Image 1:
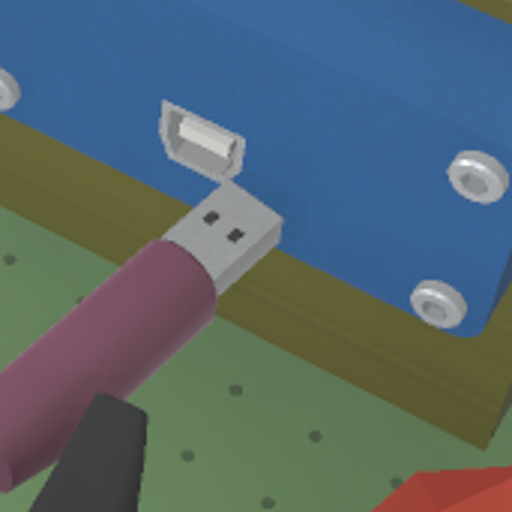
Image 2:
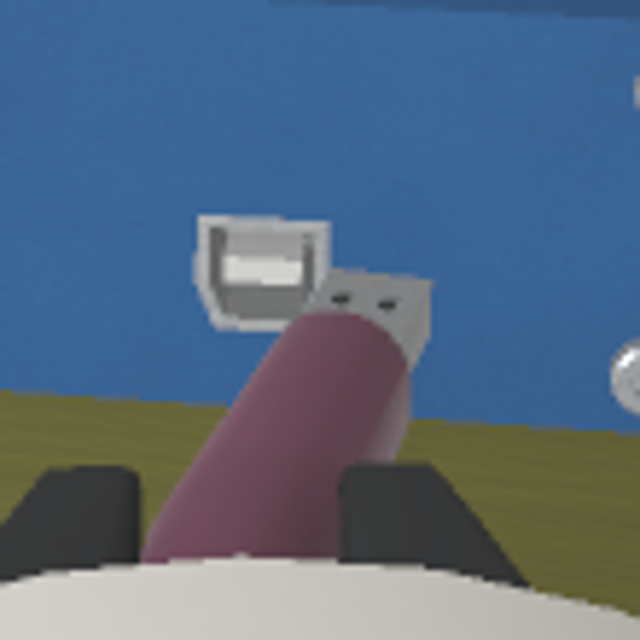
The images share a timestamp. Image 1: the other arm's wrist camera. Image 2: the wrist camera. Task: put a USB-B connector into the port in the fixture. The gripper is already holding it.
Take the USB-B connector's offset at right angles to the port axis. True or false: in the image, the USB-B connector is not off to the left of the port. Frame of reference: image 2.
True
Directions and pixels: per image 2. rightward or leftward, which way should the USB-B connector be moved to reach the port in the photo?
leftward
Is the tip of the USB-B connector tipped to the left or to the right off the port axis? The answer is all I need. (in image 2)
Right
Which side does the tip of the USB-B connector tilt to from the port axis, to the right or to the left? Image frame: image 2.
Right
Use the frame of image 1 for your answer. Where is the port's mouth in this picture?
[200, 145]
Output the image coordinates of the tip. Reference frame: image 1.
[254, 216]
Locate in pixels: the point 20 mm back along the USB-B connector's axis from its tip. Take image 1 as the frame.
[135, 322]
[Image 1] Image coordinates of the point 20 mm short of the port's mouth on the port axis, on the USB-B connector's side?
[114, 267]
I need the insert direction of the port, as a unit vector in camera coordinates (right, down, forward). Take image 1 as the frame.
[0.54, -0.70, 0.47]
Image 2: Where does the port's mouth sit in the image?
[261, 275]
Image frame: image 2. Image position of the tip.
[381, 315]
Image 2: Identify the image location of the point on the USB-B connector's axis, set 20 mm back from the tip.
[312, 436]
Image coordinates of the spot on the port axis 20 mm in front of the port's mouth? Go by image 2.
[239, 393]
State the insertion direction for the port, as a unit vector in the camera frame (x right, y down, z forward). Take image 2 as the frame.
[0.09, -0.27, 0.96]
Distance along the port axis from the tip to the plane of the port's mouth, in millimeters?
5.4 mm
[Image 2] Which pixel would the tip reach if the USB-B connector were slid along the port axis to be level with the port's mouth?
[382, 286]
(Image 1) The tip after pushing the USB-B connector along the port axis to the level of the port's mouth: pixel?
[276, 184]
